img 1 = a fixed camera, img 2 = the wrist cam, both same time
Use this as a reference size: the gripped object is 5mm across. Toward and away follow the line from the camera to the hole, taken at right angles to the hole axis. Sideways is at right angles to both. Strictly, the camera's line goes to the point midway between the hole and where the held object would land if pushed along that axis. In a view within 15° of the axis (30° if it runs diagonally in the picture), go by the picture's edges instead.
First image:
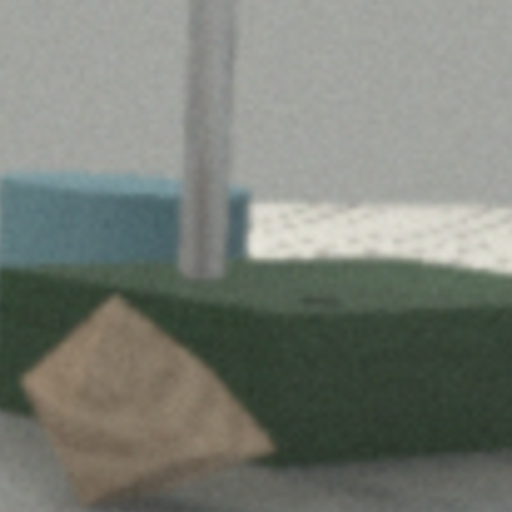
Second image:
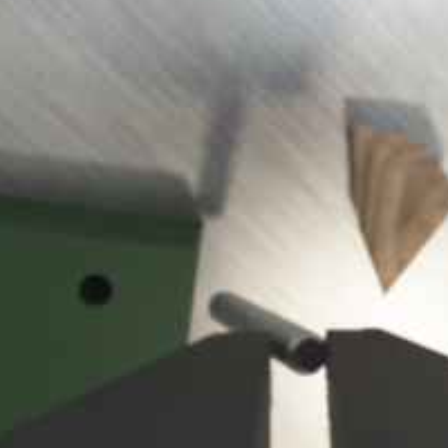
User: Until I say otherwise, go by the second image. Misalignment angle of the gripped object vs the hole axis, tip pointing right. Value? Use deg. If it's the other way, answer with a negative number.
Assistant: -12

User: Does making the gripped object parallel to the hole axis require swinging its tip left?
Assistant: No

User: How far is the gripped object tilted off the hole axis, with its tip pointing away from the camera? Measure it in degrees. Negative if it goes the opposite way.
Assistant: +19

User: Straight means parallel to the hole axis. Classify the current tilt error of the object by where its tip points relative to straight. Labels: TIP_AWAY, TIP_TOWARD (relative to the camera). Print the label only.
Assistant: TIP_AWAY
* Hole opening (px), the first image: (320, 301)
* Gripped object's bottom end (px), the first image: (202, 274)
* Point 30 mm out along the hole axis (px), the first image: (338, 33)
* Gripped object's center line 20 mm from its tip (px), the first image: (209, 106)
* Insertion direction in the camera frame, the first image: [-0.06, 0.99, 0.11]
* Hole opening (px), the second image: (95, 290)
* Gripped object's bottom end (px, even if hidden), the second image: (223, 306)
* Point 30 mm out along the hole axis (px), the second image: (42, 374)
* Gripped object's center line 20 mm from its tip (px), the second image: (258, 326)
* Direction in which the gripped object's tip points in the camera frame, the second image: [-0.36, 0.05, 0.93]
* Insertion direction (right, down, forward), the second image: [-0.05, -0.17, 0.98]
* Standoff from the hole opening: 4 mm
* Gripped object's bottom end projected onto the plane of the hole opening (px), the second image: (224, 298)
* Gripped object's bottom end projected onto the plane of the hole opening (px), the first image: (199, 308)

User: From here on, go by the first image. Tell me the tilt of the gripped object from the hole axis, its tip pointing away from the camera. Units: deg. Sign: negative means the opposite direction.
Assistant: +22

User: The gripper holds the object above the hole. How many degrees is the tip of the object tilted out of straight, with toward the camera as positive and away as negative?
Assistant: -22°
